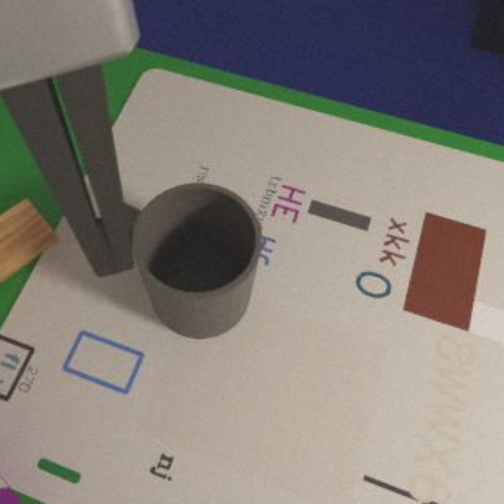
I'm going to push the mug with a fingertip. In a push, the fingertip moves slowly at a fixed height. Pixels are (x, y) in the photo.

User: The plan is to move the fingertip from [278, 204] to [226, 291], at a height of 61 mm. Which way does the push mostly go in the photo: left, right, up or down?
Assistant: down

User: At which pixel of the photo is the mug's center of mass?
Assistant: [190, 267]

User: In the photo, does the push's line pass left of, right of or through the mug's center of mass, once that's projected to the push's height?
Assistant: Right of it

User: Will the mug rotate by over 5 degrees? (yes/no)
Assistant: yes
